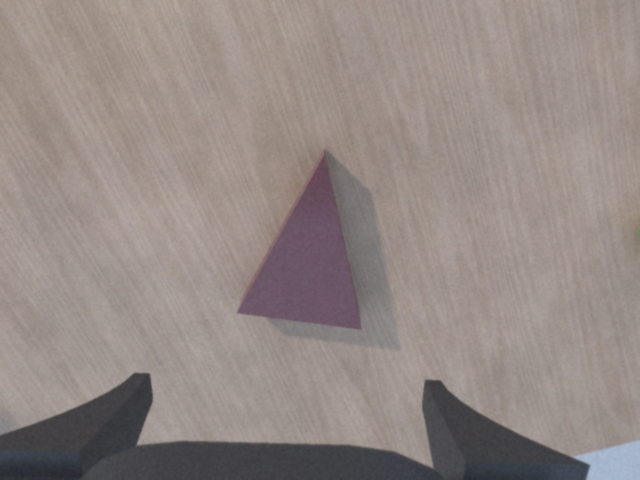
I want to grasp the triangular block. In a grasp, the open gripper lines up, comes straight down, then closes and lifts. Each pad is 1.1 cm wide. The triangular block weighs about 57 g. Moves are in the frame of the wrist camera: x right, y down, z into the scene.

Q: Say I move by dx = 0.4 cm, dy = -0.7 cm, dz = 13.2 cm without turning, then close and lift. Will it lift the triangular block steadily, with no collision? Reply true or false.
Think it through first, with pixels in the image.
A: Open fingertips: (236, 305) and (381, 308)
Their height above the table: 0.5 cm
Way in: clear.
The fingers overlap it by 1.4 cm from their tips.
Width at the pads: 6.9 cm
Once gripped, the pads press on it head-on.
Weight: about 57 g
Center of mass: (307, 263), 3.0 cm horizontally from the middle of where it's gripped
The pads can hold that.
Answer: true

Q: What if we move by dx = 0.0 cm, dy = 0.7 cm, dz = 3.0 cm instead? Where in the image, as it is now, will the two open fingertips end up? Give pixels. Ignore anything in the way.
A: (178, 381) and (405, 386)

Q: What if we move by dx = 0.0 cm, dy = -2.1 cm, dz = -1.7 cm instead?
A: (130, 330) and (436, 337)
